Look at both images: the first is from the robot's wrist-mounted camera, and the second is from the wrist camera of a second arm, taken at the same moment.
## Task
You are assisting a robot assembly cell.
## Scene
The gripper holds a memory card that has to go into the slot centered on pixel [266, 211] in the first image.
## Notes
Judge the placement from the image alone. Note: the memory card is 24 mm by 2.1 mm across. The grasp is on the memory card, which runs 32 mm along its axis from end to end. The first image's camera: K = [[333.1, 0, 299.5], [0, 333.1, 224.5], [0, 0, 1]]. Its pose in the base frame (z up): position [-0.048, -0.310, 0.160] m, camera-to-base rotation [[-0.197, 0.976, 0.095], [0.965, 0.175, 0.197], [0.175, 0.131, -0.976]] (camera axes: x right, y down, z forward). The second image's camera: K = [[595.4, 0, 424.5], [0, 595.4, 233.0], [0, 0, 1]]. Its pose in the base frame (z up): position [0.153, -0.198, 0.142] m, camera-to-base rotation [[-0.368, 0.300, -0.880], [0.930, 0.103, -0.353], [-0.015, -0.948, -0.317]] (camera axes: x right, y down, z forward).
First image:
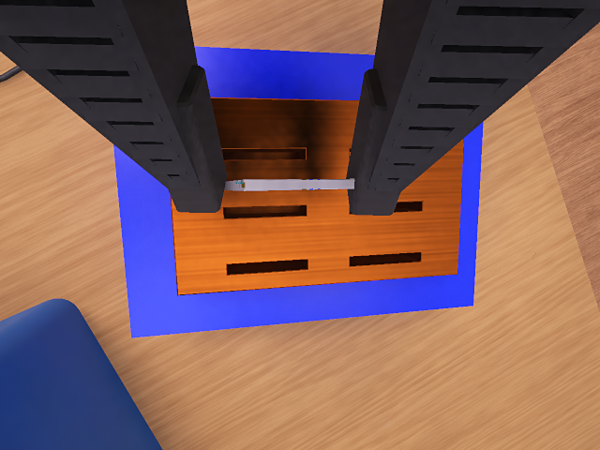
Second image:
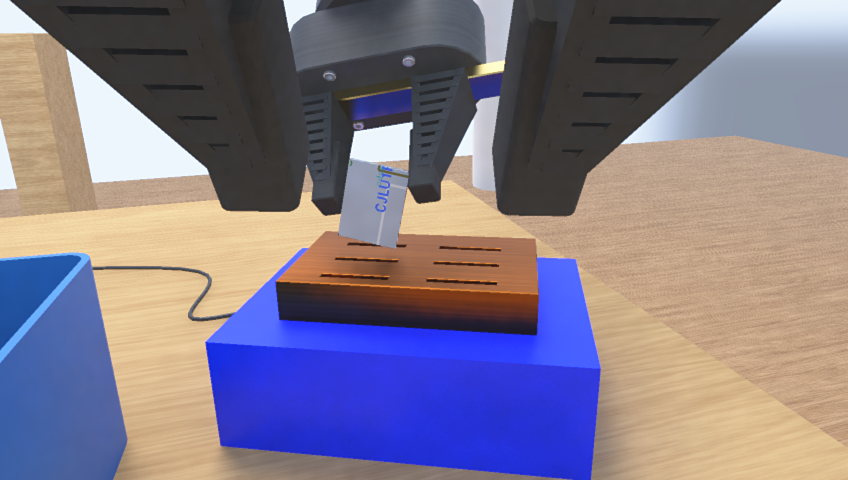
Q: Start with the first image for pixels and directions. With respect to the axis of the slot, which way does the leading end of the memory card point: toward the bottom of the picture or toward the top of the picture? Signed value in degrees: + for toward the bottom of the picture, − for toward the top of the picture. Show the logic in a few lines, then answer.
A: Leading end at (261, 185)
30 mm back along its center line: (300, 184)
If it were straight, that would be at (270, 187)
The difference has a component of 3.0 px toward the top of the picture
At about 5.0 px/mm, that's 3.0 / 5.0 = 0.6 mm
Its rear end leans asin(0.6 / 30) = 1° that way, so its leading end points toward the bottom of the picture
Answer: +1
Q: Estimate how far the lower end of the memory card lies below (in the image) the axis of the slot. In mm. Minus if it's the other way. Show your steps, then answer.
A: Leading end at (261, 185), slot at (266, 211)
Gap along the axis ≈ 4.6 mm
Pushed straight in, it lands at (260, 185)
Its miss has a component of 26.8 px toward the top of the picture
Scale that way ≈ 3.31 px/mm
Offset = 26.8 / 3.31 = 8.1 mm
Answer: -8.1
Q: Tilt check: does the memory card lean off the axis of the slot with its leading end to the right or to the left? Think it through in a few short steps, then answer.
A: Leading end at (261, 185)
30 mm back along its center line: (300, 184)
If it were straight, that would be at (270, 187)
The difference has a component of 30.2 px to the right
At about 4.93 px/mm, that's 30.2 / 4.93 = 6.1 mm
Its rear end leans asin(6.1 / 30) = 12° that way, so its leading end points to the left
Answer: left
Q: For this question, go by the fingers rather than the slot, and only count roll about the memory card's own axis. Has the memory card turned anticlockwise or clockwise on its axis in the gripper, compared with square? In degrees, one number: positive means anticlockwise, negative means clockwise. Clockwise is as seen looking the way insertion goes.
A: +2
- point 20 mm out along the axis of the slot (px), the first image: (272, 219)
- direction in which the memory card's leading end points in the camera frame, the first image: [-0.37, -0.10, 0.92]
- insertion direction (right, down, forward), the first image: [-0.18, -0.13, 0.98]
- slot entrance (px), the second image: (366, 259)
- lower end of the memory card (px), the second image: (366, 241)
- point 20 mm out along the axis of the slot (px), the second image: (363, 210)
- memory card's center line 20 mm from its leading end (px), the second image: (375, 194)
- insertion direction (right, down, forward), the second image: [0.02, 0.95, 0.32]
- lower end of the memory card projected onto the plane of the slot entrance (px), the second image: (367, 252)
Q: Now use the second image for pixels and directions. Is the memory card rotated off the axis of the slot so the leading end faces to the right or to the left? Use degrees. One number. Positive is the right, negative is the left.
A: -12
